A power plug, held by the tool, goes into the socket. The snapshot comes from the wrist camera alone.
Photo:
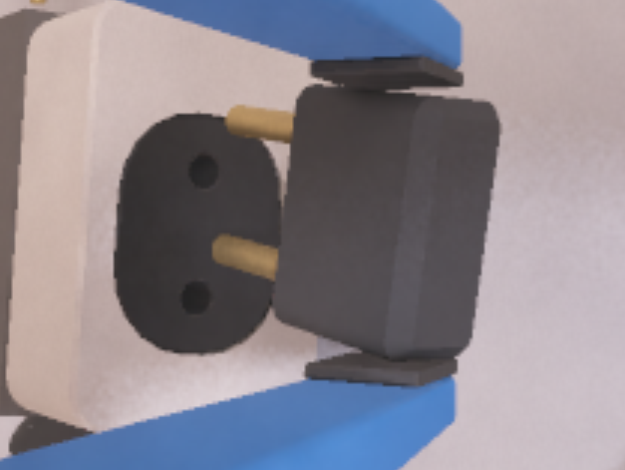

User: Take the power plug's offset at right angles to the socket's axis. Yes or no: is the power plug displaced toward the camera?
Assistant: No
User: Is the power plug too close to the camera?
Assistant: No.
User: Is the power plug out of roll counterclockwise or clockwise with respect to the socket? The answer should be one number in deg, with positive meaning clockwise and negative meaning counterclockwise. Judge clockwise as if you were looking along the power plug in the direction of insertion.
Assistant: -3
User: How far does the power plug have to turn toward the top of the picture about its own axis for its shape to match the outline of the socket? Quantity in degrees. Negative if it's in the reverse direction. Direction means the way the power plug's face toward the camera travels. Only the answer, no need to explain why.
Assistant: 3
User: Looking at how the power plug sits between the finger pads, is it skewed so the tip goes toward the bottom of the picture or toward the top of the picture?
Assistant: Up
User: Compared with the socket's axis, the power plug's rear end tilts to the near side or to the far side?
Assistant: Far side
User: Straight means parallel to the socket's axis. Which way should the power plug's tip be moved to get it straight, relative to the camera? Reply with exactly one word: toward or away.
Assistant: away
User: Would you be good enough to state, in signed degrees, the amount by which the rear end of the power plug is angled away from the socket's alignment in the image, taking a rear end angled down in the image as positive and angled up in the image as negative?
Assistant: +9°
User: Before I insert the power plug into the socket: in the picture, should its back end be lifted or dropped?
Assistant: Lifted
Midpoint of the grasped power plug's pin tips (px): (228, 184)
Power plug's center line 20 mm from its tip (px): (322, 205)
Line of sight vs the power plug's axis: 40°
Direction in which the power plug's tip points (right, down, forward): [-0.51, -0.16, 0.84]
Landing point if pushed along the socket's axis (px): (206, 185)
